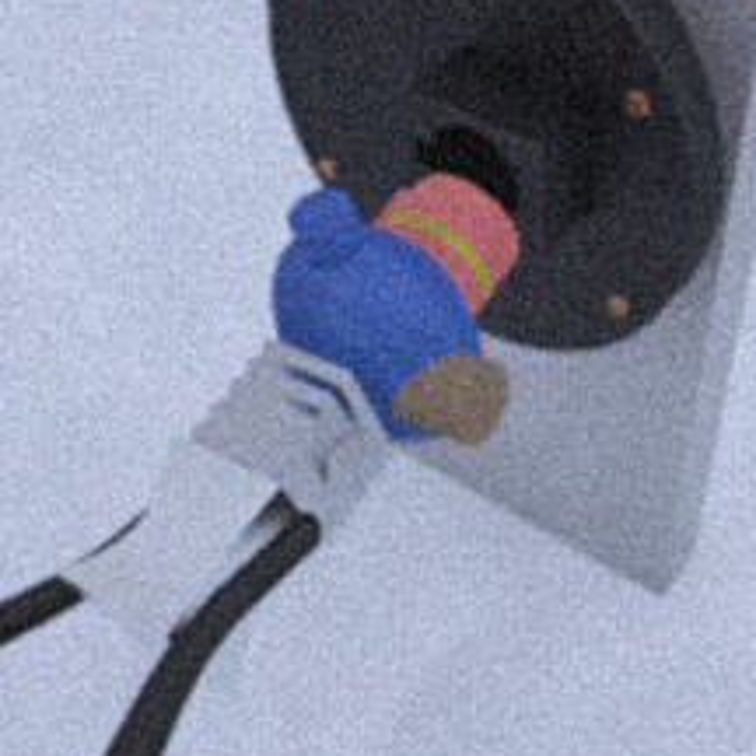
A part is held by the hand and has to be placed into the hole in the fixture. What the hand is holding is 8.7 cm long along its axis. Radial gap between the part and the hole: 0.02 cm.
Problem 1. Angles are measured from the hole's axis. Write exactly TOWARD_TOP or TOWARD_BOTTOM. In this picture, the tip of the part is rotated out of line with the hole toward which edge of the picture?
TOWARD_TOP
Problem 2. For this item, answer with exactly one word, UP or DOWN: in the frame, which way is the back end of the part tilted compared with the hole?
DOWN
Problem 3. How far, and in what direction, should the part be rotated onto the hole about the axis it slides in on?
7 degrees clockwise
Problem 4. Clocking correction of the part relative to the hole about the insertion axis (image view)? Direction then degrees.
CW 7 deg
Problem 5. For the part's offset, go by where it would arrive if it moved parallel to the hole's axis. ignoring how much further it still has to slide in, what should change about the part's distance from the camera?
make it farther
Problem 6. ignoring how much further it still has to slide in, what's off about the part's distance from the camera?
it's too close
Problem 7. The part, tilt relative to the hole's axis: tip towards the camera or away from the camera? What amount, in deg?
towards, 8 deg
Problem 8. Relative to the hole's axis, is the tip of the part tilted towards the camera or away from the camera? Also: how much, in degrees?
towards, 8 deg
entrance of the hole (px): [472, 175]
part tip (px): [469, 219]
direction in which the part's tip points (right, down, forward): [0.53, -0.78, 0.35]
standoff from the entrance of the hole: 19.2 mm
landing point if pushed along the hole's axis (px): [533, 162]
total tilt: 13 deg
